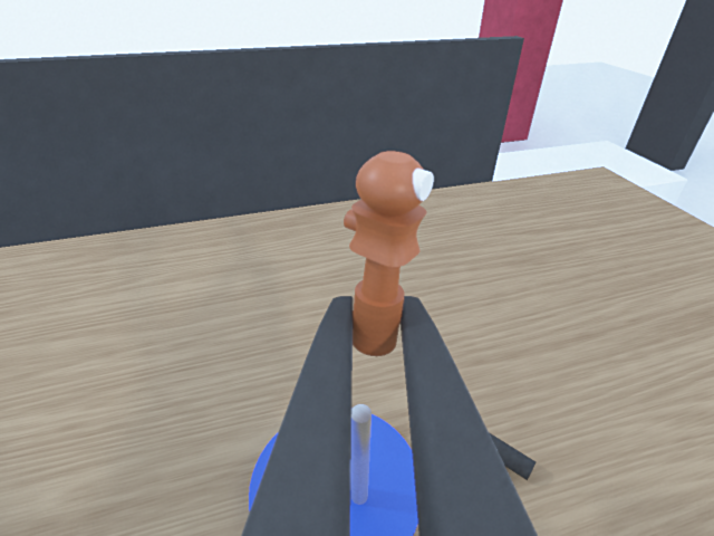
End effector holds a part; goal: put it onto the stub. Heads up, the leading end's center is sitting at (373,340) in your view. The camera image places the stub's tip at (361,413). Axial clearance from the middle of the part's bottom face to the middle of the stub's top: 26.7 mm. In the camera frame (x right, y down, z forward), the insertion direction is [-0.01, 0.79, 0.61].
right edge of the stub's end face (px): (371,413)
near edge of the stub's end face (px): (360,422)
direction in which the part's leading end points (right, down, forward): [-0.07, 0.83, 0.55]
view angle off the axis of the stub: 33°
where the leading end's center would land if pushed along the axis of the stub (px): (371,387)
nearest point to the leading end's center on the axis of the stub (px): (362,366)
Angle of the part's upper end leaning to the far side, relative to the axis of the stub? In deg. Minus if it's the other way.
+4
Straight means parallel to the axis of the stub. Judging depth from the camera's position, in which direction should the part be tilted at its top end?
Toward the camera's position
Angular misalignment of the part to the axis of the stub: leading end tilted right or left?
left
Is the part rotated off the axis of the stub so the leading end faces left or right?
left
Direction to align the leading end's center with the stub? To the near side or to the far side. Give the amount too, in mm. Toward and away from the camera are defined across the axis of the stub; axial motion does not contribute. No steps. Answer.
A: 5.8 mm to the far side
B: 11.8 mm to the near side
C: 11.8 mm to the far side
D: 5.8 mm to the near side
B
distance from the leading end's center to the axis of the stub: 12.4 mm
